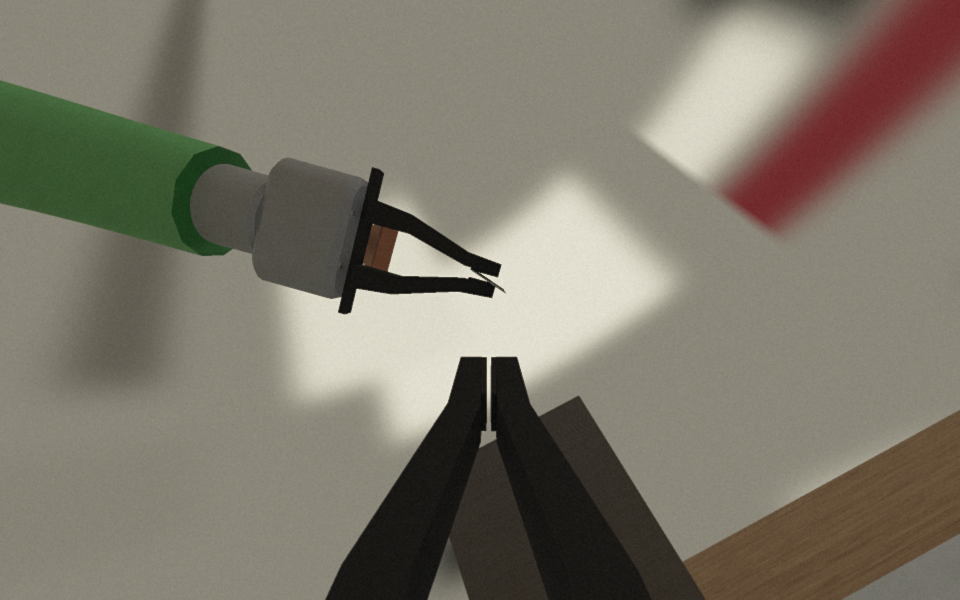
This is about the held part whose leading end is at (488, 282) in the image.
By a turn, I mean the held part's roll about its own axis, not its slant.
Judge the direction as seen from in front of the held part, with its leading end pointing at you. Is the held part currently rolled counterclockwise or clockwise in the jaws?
Clockwise
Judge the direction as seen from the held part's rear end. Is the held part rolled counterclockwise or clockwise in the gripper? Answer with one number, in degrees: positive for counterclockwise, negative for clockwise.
19
